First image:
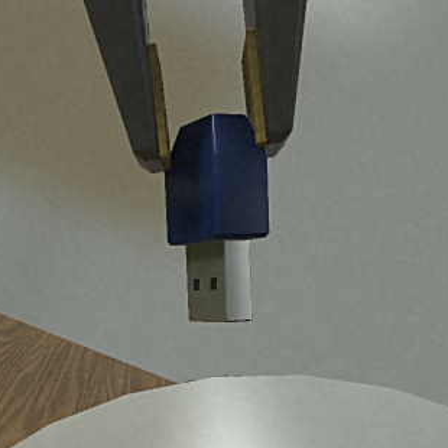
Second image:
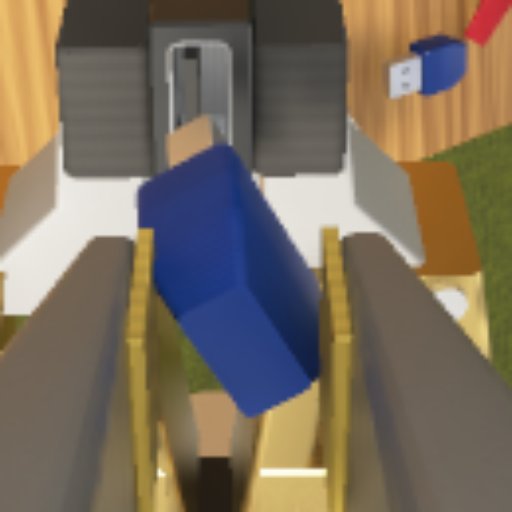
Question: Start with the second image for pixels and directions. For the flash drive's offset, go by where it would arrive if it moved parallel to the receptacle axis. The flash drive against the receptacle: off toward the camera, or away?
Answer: away
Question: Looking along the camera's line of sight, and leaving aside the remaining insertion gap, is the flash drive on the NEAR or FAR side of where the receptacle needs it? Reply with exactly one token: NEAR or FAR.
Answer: FAR
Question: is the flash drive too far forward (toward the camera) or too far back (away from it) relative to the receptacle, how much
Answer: too far back, 2.3 mm
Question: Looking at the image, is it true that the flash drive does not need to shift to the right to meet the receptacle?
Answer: Yes
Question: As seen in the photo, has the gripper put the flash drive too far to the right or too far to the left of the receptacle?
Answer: It has put it too far to the right.
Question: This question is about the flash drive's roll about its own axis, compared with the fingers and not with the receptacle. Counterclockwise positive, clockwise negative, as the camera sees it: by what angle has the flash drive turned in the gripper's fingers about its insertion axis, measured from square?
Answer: 29°
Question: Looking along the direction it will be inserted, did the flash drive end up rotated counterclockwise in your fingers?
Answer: Yes
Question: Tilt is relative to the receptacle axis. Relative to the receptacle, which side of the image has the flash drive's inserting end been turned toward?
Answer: Left
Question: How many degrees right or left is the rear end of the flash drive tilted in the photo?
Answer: 4° right.
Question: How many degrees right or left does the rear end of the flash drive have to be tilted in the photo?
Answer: 4° left.
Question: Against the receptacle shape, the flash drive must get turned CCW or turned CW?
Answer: CW
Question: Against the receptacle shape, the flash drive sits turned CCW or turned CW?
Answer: CCW
